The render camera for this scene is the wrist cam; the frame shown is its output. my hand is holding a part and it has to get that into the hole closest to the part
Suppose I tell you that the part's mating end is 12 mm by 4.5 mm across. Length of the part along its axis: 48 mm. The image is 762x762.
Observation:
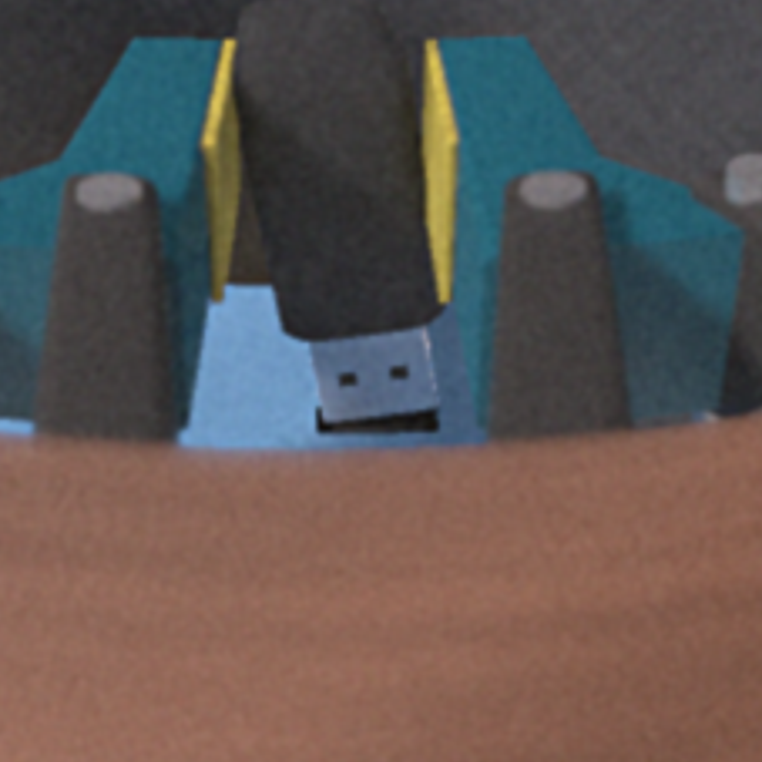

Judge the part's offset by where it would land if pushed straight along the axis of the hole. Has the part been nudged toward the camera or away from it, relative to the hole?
Away from it
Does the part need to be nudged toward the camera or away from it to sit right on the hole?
Toward it
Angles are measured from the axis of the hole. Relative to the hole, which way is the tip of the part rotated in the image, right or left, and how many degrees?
Right, 8.7 degrees
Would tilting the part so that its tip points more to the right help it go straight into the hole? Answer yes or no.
no
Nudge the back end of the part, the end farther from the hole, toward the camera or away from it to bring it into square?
Toward the camera
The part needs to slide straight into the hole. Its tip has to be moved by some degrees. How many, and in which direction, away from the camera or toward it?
1.5 degrees, away from the camera.
